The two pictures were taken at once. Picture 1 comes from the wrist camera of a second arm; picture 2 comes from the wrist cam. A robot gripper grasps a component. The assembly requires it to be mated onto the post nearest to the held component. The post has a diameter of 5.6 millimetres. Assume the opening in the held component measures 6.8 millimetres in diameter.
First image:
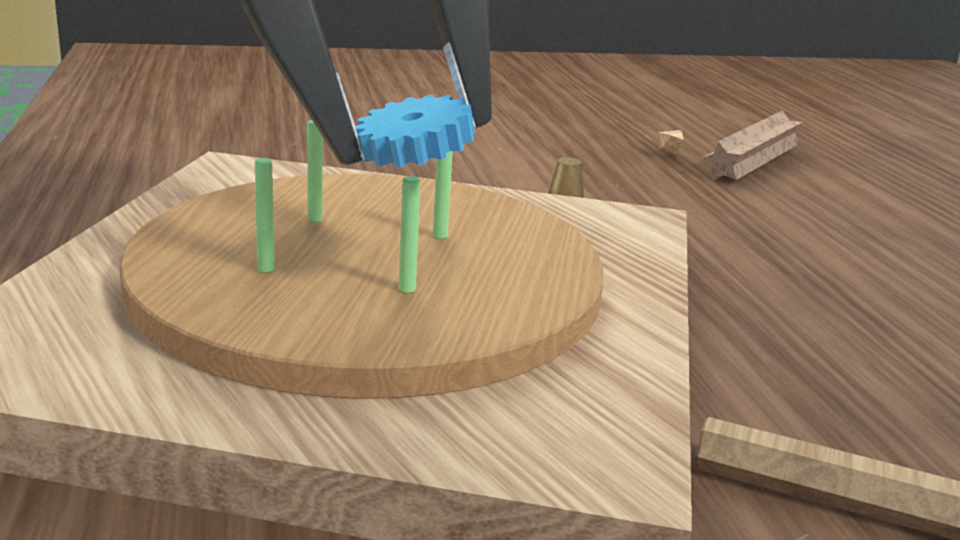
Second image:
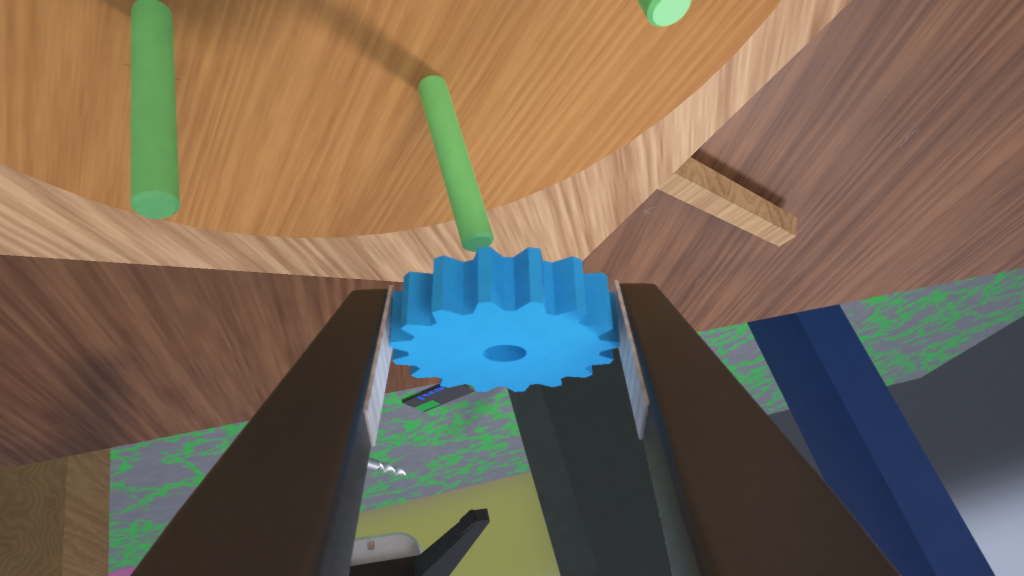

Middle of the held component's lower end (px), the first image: (417, 142)
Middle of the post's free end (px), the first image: (411, 178)
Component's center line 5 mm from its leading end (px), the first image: (414, 127)
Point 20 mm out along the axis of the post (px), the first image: (413, 115)
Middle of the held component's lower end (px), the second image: (503, 304)
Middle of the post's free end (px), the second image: (478, 244)
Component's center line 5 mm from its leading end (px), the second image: (504, 332)
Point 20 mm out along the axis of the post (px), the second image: (510, 349)
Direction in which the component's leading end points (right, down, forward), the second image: [-0.03, -0.88, 0.48]
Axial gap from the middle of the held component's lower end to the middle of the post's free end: 11.7 mm
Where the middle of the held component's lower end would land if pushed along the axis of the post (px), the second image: (486, 245)
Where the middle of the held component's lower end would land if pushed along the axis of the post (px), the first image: (416, 179)

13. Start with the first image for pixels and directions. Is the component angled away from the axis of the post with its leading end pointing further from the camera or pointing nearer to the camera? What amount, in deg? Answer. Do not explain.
Further, 4.9°

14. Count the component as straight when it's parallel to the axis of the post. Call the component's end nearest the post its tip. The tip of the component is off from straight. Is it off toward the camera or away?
away

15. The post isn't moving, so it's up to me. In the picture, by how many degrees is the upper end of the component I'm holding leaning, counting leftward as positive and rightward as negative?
13.0°

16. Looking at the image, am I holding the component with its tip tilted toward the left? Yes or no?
No

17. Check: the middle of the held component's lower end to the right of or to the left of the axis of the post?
Right

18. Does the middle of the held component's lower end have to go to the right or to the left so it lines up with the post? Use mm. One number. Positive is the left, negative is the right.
1.4
